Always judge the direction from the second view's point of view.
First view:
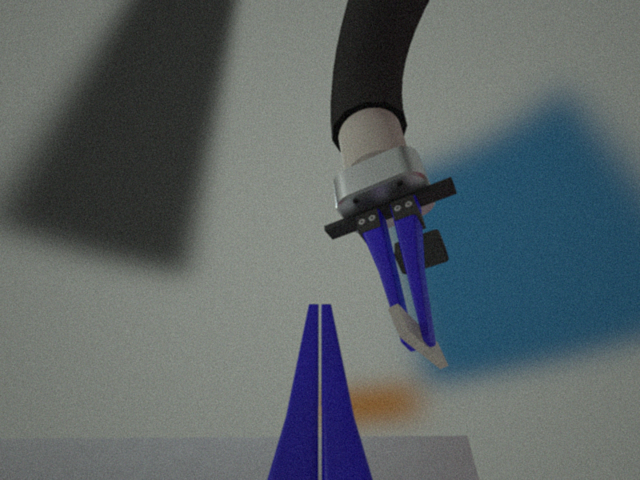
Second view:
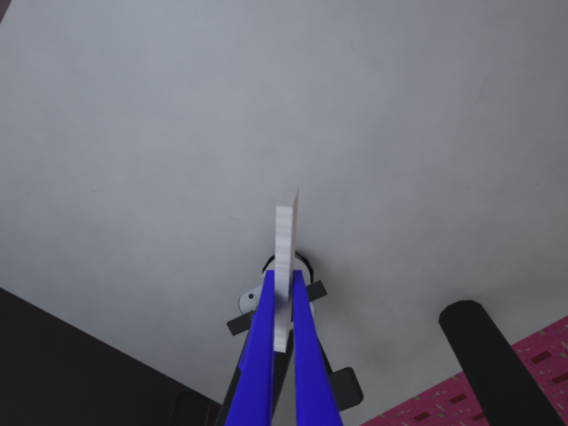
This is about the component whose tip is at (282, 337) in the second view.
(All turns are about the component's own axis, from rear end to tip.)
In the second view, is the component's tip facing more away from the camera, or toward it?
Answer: Away
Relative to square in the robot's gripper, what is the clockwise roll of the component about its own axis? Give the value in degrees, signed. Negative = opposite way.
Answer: 9.9
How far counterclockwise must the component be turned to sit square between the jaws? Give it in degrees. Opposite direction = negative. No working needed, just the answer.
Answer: 9.9
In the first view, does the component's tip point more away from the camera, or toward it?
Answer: Toward
